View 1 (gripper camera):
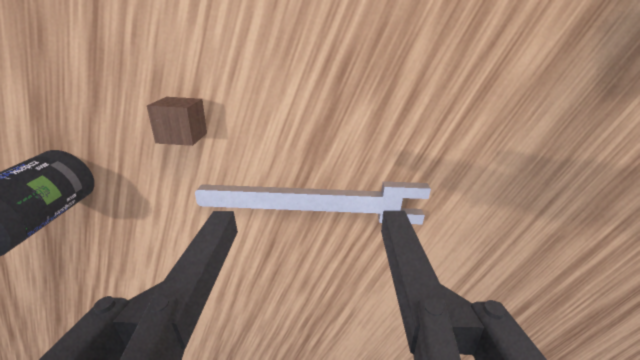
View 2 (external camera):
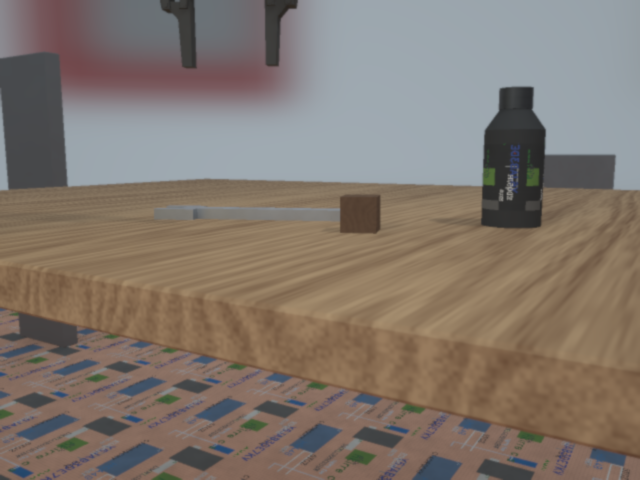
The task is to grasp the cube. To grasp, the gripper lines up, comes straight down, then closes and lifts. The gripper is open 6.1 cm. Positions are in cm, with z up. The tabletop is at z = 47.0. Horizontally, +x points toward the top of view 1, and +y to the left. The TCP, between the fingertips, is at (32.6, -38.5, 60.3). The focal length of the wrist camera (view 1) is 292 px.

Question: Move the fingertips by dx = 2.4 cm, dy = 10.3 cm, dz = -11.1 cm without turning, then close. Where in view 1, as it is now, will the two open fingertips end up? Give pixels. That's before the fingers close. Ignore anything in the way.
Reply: (135, 100) and (217, 98)

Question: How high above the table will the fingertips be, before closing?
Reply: 2.2 cm

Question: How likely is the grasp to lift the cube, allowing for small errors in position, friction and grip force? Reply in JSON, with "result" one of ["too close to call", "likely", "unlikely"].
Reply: {"result": "unlikely"}

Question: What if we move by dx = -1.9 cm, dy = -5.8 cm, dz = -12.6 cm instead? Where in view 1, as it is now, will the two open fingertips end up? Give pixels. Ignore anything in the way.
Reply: (351, 150) and (426, 149)

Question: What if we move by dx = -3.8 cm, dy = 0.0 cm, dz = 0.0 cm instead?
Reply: (246, 285) and (373, 286)

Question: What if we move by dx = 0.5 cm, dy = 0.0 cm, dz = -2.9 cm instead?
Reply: (251, 179) and (373, 178)

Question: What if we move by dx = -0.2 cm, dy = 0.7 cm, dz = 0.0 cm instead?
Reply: (220, 226) and (364, 226)
